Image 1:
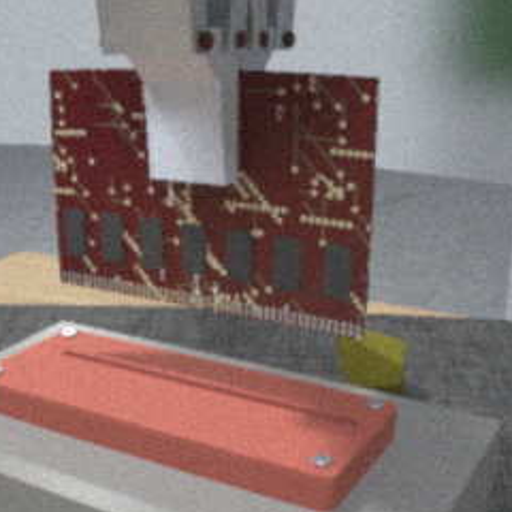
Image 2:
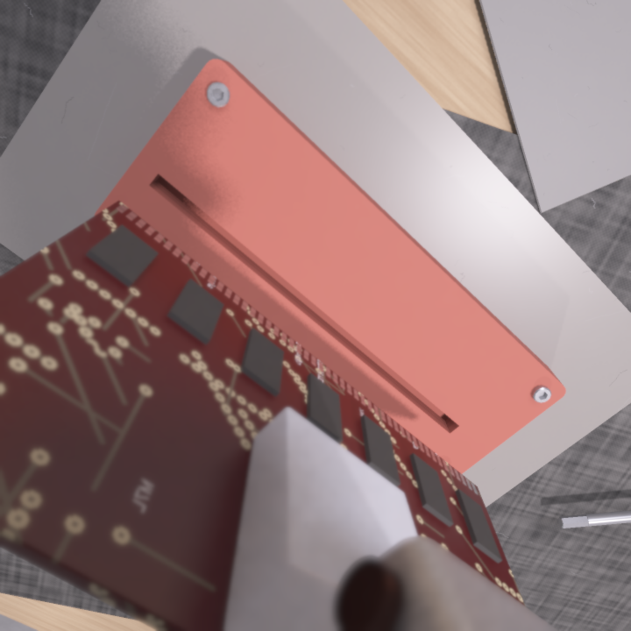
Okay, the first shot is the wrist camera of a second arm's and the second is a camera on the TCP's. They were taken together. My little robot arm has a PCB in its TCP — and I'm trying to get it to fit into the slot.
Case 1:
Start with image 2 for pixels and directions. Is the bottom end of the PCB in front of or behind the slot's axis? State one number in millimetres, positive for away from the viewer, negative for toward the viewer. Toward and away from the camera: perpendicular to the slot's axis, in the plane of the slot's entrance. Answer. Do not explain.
-0.7
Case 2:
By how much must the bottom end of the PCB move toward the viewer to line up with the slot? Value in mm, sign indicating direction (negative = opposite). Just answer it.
-0.7
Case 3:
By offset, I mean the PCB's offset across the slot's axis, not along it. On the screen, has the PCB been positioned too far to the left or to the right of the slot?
It has been positioned too far to the left.
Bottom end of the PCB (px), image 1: [197, 306]
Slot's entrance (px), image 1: [196, 384]
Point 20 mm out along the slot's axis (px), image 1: [194, 319]
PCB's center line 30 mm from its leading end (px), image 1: [195, 201]
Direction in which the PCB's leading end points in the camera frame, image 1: [-0.02, 0.89, 0.46]
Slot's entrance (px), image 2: [320, 318]
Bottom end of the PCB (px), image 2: [319, 364]
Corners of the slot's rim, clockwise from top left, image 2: [161, 176], [457, 424], [447, 431], [152, 187]
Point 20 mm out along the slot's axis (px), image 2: [321, 357]
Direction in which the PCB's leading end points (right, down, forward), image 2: [0.00, -0.42, 0.91]
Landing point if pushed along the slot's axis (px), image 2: [318, 316]
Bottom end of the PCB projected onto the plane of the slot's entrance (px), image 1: [198, 384]
